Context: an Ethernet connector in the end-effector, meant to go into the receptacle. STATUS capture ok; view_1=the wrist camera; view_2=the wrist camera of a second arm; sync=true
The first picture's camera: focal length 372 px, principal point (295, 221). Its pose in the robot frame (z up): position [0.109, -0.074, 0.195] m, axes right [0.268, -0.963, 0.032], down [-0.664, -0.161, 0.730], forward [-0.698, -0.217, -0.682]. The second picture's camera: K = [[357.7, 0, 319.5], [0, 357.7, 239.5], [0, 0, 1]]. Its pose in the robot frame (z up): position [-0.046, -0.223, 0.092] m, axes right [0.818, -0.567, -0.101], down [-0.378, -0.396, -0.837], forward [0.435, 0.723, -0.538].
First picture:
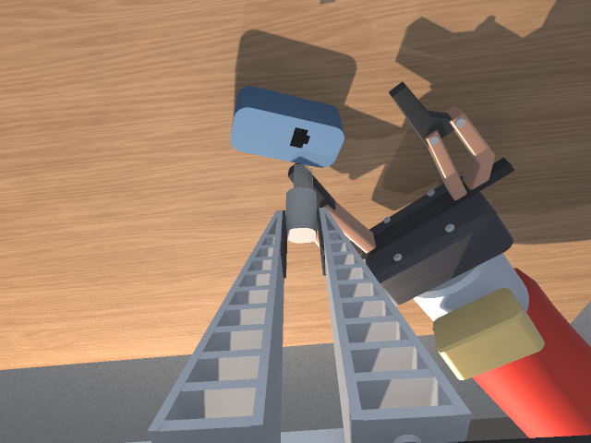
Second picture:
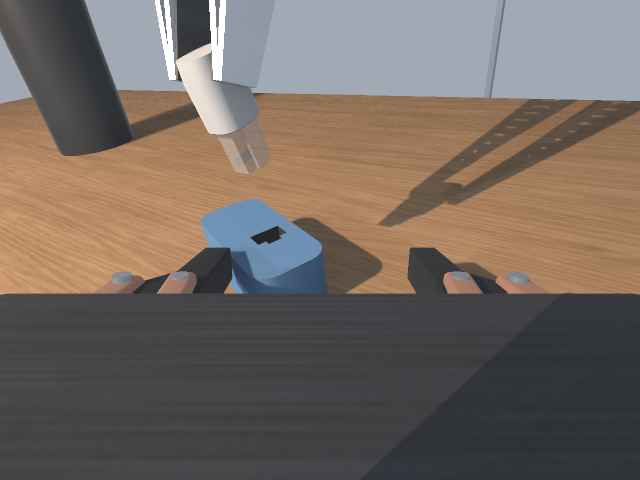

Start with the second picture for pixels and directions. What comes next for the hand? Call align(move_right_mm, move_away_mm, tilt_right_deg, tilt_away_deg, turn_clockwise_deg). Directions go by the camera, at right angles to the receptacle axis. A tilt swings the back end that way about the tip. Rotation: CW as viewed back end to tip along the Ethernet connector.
align(-0.1, 0.2, 12, 6, 20)
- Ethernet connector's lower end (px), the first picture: (301, 171)
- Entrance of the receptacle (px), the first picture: (298, 138)
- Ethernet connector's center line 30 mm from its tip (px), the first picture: (301, 224)
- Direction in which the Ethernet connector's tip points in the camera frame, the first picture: [0.01, -0.87, 0.50]
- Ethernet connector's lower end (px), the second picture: (253, 164)
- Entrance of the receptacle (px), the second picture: (268, 234)
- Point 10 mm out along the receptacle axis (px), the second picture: (263, 211)
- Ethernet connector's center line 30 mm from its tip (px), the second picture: (212, 73)
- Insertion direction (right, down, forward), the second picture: [0.10, 0.84, 0.54]
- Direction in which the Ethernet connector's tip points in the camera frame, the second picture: [0.27, 0.72, 0.64]
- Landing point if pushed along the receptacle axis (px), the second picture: (268, 235)
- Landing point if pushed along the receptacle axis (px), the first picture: (299, 138)
